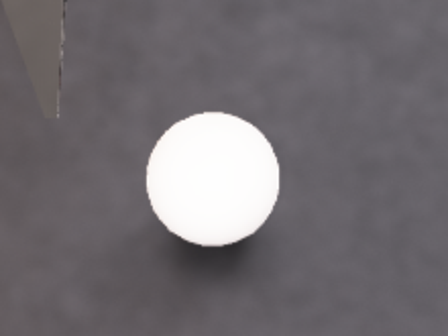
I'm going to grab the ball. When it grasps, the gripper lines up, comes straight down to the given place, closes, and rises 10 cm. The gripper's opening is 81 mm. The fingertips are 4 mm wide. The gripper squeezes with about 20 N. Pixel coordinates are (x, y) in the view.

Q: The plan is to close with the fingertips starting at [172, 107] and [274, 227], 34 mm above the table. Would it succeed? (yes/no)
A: yes
